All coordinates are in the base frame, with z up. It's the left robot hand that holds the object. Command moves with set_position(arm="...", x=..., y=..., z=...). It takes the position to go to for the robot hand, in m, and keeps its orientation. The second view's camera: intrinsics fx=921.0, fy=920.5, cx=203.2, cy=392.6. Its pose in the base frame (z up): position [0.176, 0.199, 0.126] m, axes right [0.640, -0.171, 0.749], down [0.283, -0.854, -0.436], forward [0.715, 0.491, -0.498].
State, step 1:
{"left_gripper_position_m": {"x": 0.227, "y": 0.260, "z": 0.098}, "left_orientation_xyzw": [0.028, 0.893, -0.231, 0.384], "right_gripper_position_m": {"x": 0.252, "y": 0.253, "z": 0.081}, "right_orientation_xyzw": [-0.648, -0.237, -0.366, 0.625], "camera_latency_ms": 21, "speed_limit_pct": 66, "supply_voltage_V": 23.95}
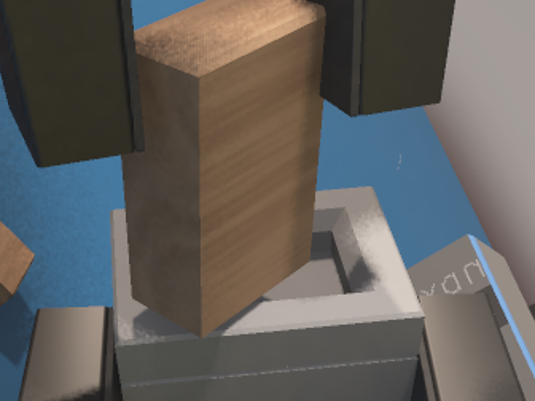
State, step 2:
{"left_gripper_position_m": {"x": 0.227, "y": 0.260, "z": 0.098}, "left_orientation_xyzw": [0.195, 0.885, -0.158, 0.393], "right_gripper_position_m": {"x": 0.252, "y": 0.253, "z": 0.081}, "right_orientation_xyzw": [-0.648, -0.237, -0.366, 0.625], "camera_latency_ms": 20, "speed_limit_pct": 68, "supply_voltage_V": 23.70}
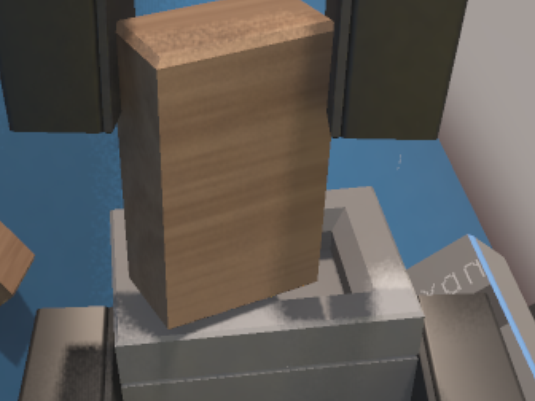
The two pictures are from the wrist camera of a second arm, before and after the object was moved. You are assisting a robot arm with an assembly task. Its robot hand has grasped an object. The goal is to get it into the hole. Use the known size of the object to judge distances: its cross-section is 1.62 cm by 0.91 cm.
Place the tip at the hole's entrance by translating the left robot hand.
set_position(arm="left", x=0.231, y=0.264, z=0.100)
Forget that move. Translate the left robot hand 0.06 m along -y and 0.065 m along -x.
set_position(arm="left", x=0.162, y=0.200, z=0.098)
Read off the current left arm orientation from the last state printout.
[0.195, 0.885, -0.158, 0.393]
